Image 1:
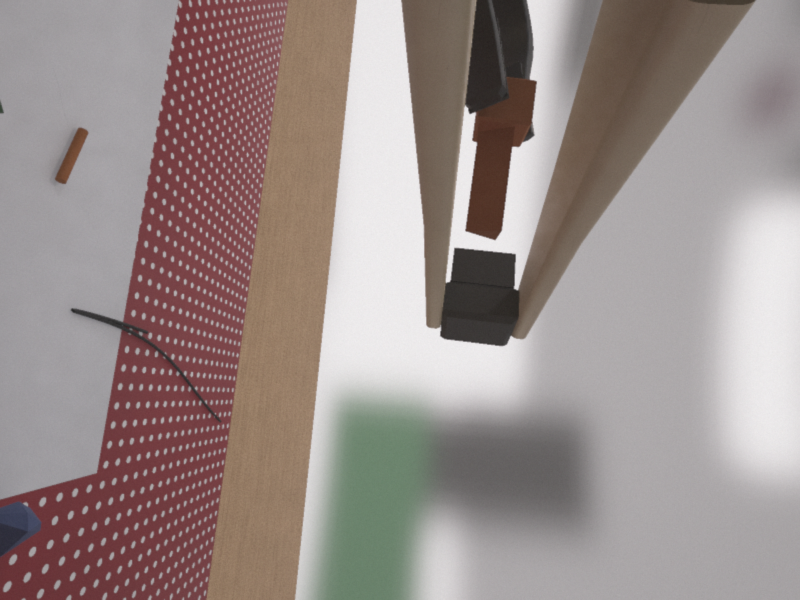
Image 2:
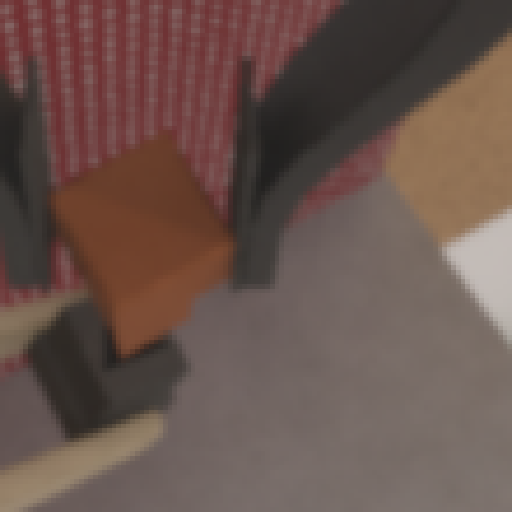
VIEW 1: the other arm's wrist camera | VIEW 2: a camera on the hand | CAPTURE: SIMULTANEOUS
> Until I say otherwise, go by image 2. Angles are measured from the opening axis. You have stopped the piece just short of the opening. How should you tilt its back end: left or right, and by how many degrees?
Right, 18°
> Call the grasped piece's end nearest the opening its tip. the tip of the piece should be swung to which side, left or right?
left
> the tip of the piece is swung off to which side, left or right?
right
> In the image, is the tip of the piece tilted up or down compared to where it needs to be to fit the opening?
up
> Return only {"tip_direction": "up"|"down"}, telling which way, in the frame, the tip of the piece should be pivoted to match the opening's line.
{"tip_direction": "down"}
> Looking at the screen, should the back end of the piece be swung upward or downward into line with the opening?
upward
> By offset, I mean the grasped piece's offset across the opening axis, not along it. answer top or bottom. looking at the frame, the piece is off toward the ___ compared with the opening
bottom
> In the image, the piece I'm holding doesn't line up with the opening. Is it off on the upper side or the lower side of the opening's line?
lower
